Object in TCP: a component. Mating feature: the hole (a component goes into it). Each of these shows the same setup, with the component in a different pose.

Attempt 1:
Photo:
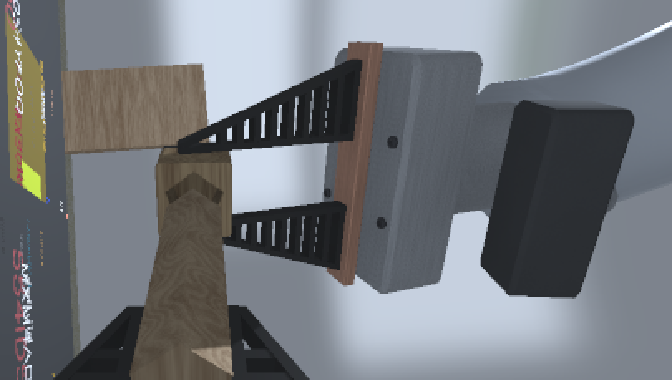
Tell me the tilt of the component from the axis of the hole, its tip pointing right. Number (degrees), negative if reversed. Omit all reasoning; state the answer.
0

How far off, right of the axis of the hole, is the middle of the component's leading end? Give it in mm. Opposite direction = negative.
0.0

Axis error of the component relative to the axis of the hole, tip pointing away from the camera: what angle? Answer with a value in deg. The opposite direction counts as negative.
0

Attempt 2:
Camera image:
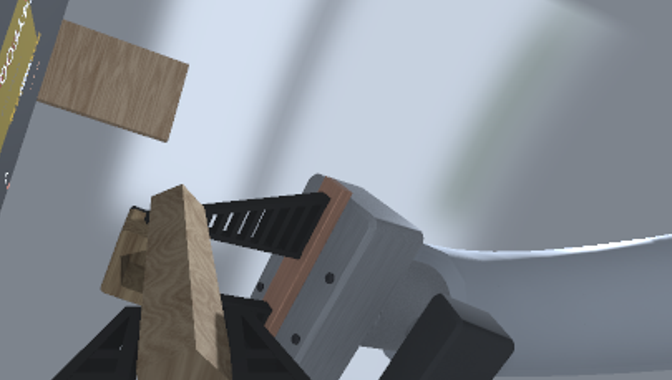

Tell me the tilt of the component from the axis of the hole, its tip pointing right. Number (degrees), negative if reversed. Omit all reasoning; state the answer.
-4

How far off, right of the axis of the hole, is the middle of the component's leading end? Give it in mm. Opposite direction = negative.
6.5

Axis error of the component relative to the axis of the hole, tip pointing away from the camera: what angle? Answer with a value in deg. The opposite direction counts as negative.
-1

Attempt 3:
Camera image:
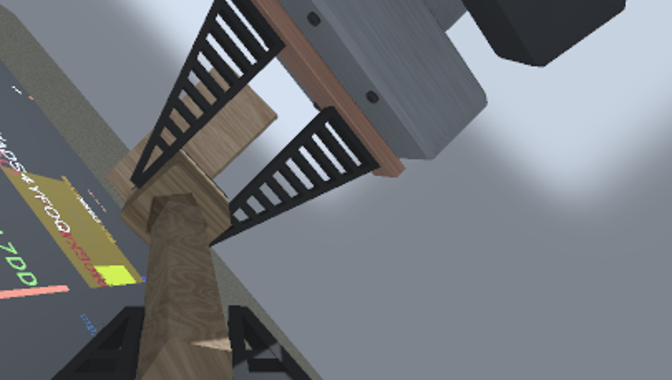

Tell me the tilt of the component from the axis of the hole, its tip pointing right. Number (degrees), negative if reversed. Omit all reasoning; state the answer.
-4

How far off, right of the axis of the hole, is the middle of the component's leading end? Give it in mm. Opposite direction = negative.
1.6

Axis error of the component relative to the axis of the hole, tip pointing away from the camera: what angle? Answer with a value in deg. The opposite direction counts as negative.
4

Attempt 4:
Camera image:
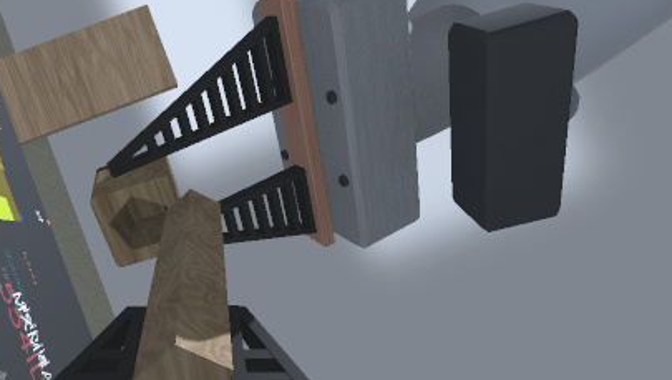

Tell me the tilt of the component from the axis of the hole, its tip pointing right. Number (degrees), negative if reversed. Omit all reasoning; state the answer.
6

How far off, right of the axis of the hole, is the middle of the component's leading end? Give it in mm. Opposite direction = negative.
18.4

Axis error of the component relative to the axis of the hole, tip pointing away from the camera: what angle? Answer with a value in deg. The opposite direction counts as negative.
7

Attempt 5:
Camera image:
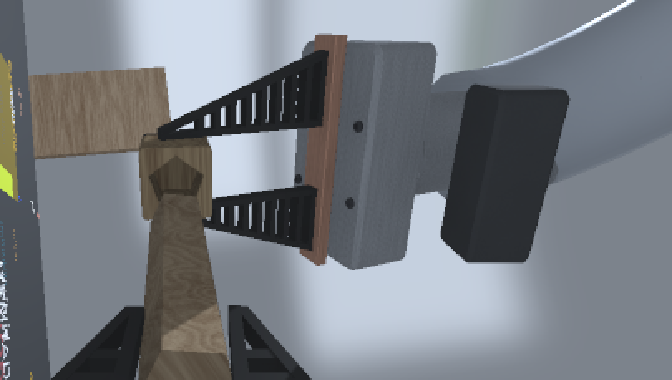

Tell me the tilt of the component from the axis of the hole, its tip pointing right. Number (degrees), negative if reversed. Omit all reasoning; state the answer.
0

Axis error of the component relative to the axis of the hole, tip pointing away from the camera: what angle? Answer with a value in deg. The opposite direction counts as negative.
0

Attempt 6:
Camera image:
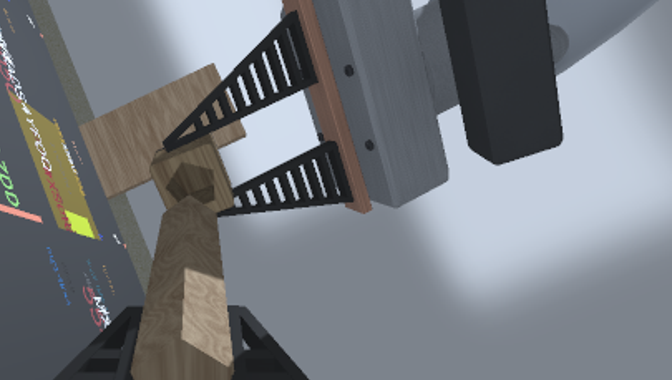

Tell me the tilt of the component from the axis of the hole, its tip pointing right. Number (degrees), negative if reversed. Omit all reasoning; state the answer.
-1

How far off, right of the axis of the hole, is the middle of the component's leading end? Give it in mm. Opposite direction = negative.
0.2

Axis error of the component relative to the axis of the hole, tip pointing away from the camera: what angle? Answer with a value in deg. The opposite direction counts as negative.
2

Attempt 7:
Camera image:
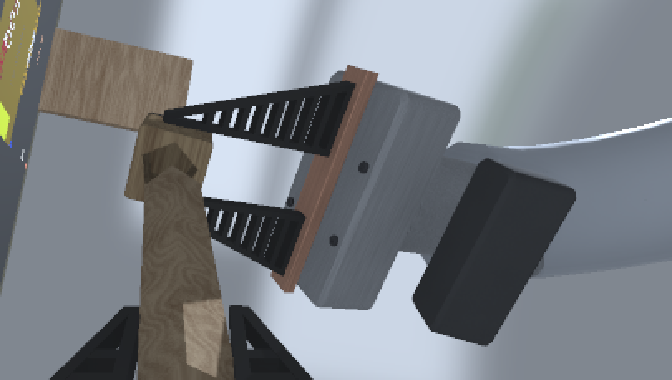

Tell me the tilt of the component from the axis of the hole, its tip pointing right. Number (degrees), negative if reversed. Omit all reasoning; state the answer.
-7

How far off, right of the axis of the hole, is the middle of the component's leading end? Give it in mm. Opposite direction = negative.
3.3

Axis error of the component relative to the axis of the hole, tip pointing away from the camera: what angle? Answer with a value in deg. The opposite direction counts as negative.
-6

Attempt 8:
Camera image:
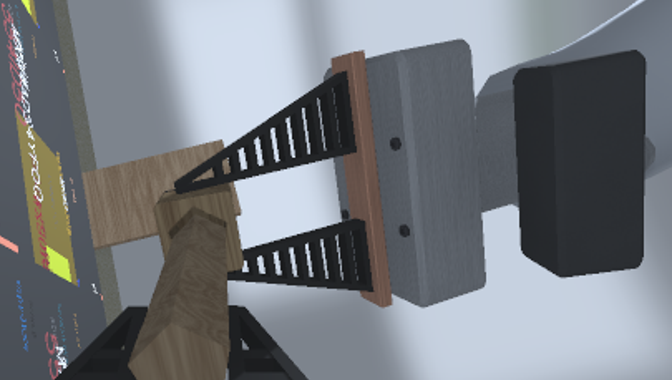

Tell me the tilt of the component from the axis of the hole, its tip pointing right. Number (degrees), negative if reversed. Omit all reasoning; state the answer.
0

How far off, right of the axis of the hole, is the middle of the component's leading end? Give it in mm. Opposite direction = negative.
0.8

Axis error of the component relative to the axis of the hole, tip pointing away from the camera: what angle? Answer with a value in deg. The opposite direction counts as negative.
0
